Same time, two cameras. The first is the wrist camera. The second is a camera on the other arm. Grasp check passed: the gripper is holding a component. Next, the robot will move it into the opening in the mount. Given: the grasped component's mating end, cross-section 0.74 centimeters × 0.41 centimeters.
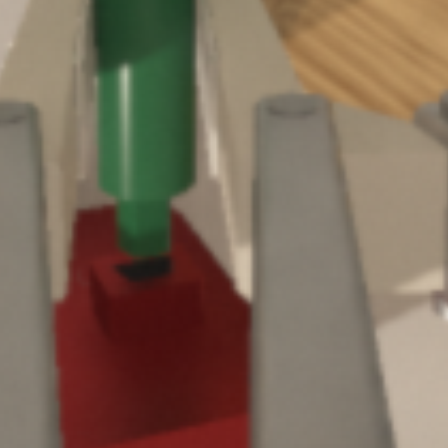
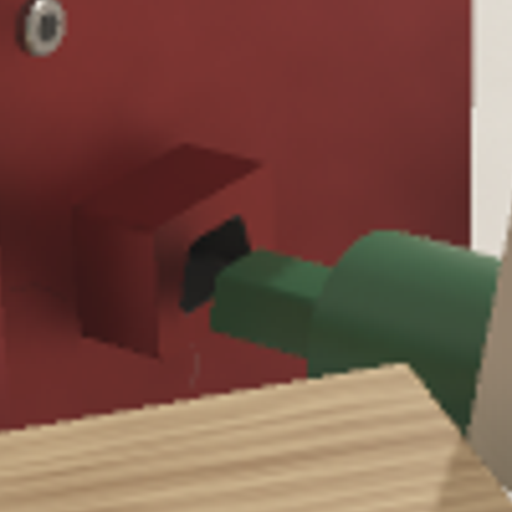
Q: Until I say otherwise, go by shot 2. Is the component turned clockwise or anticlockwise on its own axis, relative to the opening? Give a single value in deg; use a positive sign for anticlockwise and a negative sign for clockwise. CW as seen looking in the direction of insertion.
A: 0
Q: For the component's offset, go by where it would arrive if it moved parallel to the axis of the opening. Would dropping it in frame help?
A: No
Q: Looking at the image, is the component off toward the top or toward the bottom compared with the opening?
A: It's off toward the bottom of the image.
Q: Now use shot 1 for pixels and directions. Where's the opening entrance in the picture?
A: (146, 269)
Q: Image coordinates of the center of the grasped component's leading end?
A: (147, 249)
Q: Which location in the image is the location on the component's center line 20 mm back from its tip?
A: (146, 114)
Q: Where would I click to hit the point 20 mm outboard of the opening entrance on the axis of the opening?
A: (144, 134)
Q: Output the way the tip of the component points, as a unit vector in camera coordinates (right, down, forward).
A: [0.01, 0.96, 0.28]
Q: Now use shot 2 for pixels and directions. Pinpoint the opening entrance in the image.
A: (216, 261)
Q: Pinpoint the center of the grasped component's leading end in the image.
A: (238, 285)
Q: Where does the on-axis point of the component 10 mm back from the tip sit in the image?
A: (358, 319)
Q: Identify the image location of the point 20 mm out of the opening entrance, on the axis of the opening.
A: (459, 329)
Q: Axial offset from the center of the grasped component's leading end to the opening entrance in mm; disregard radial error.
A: 2.3 mm
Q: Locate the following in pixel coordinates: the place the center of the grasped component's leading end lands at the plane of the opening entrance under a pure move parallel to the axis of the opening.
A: (212, 278)
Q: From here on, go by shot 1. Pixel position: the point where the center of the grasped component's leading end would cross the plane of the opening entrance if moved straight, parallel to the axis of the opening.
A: (148, 264)
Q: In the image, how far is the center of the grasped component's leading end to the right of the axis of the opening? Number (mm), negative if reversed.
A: 0.2
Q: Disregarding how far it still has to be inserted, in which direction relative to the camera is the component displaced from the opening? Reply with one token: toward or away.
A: away
